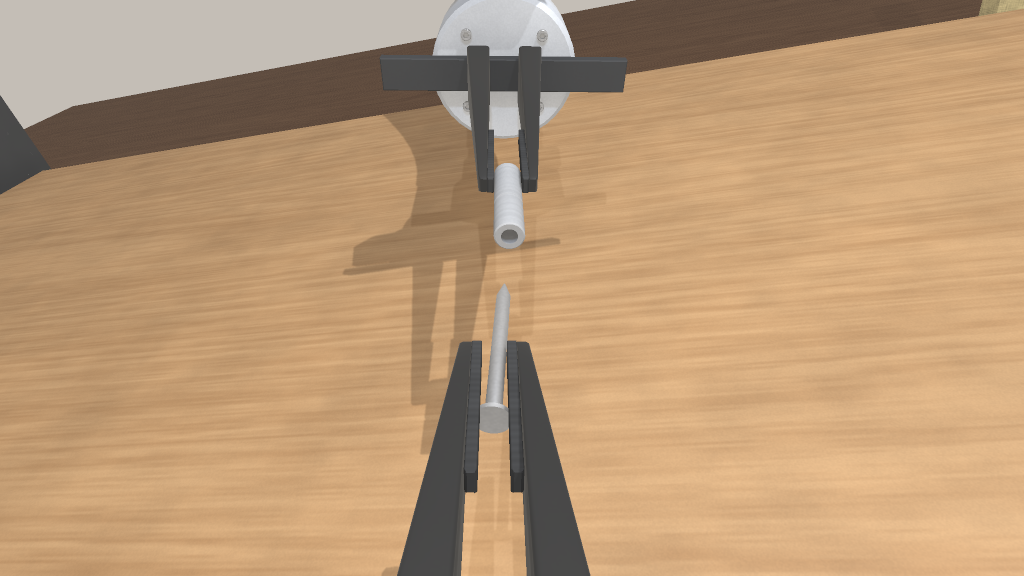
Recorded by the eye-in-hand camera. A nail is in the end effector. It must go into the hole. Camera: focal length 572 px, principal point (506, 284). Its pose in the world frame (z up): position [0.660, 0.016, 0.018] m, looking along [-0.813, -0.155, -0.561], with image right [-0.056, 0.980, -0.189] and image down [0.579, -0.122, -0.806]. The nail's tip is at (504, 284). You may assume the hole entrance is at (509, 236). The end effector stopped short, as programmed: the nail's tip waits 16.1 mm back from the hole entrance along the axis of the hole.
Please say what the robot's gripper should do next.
Swing the nail's back end 3.6 degrees right, pivoting on its tip. Shift the nail 1.7 mm right and 4.2 mm closer to the camera. Then slide it straight in.
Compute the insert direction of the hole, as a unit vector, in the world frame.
[-1.00, -0.06, 0.04]
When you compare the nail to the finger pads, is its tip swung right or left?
Right
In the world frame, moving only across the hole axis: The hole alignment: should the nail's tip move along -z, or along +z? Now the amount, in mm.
3.9 mm +z
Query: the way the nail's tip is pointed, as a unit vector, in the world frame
[-1.00, -0.01, 0.00]
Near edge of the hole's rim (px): (509, 229)
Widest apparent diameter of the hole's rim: 17 px
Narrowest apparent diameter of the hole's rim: 14 px
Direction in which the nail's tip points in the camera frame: [0.05, -0.58, 0.81]
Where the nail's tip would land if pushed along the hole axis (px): (503, 249)
